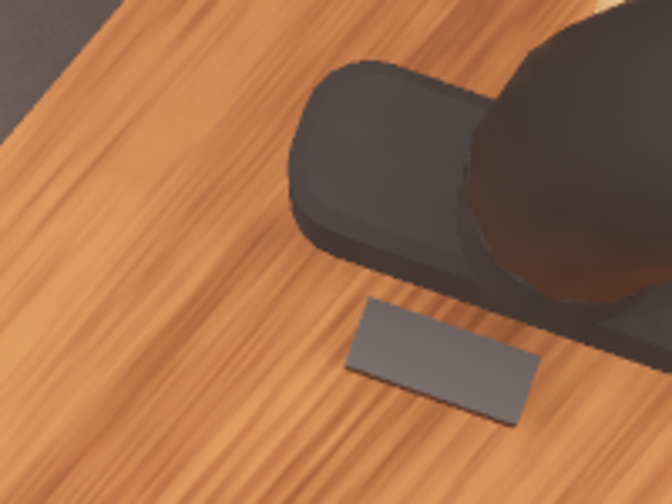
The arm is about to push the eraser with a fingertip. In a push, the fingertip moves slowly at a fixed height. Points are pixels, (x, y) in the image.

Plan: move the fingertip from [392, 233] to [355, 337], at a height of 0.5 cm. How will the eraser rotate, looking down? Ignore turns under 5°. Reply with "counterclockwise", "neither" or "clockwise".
counterclockwise

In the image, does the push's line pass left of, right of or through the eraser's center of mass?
Left of it

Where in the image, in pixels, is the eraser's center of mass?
[441, 363]
